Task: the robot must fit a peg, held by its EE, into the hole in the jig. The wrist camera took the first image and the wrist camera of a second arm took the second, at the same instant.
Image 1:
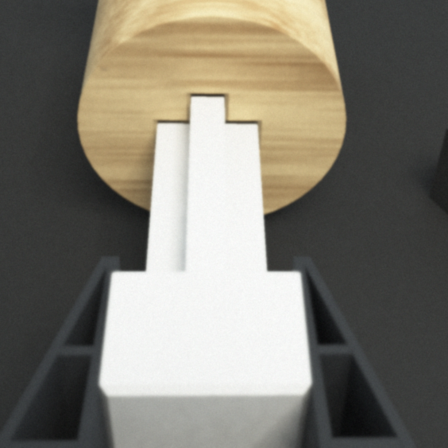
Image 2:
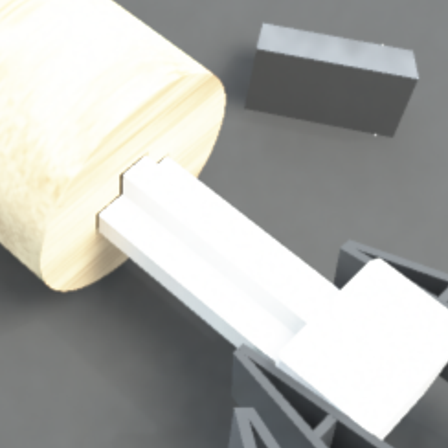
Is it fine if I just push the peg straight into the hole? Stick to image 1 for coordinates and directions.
Yes. It's lined up and straight, so guide it straight in.

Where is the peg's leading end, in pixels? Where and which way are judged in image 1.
(207, 136)

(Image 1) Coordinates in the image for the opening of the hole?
(207, 135)

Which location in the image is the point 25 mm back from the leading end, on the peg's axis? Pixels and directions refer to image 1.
(206, 225)

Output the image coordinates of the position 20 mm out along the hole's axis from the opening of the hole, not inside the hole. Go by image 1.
(207, 206)

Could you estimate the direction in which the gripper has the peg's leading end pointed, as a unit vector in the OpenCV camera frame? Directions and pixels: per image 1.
[-0.03, -0.67, 0.74]

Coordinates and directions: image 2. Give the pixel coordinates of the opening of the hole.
(132, 193)

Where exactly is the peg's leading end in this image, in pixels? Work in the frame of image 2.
(133, 194)

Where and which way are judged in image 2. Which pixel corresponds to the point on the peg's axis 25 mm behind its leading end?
(225, 268)

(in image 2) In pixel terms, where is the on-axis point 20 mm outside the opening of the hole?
(205, 252)

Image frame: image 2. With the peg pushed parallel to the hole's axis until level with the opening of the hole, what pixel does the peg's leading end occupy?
(132, 193)

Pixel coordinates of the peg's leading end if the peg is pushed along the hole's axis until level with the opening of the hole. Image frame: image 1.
(207, 135)

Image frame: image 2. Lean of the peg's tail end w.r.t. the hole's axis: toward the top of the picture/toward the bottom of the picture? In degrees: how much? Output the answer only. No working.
0°
